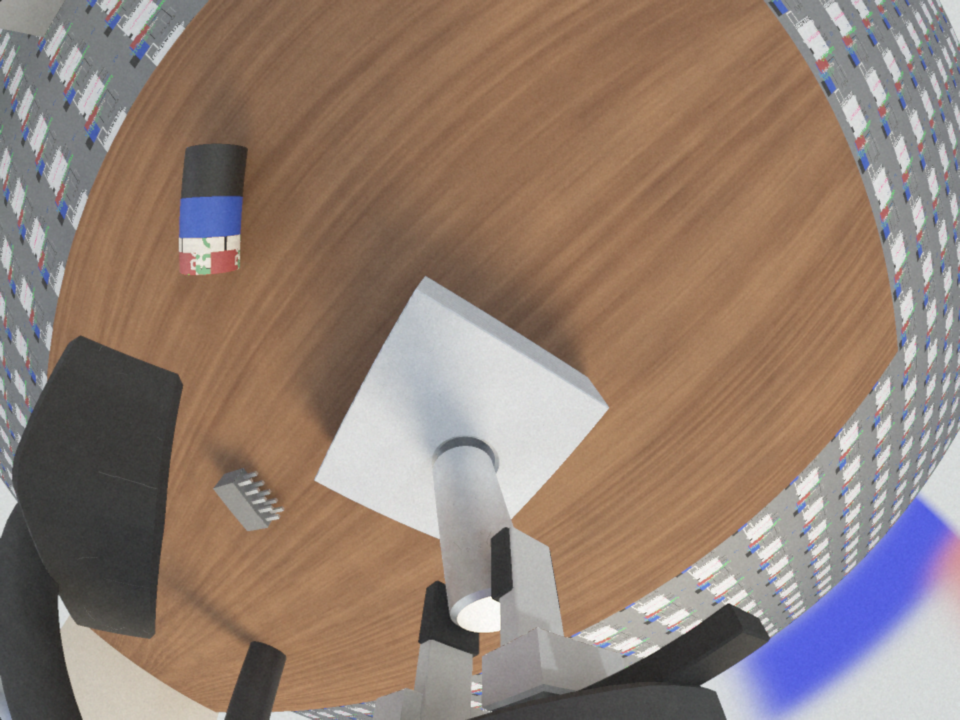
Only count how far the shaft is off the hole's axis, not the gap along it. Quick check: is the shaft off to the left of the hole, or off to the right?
It's off to the left.
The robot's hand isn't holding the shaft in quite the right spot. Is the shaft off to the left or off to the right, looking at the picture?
It's off to the left.
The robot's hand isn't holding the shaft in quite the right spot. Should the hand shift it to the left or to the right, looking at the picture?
It should shift it to the right.
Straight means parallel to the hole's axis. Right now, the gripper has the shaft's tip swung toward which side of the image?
Left
